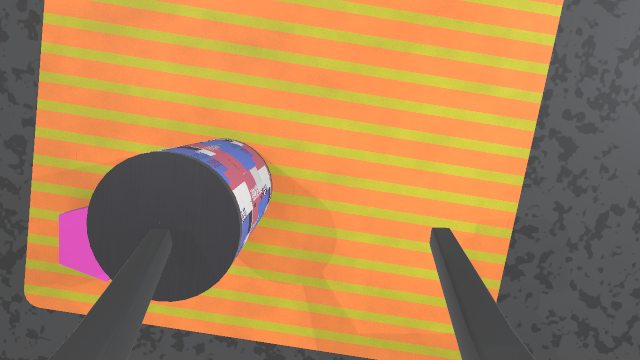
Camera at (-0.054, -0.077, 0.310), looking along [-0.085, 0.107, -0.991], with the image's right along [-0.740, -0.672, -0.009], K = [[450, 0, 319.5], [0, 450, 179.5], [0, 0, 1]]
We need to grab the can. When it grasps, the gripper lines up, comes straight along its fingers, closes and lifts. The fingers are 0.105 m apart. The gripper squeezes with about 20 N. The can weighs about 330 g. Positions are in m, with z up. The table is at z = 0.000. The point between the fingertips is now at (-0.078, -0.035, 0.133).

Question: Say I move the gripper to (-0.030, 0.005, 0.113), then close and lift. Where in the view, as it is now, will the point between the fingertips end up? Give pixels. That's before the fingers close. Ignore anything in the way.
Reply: (162, 219)

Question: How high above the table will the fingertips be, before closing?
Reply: 0.113 m

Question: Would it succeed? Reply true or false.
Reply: true
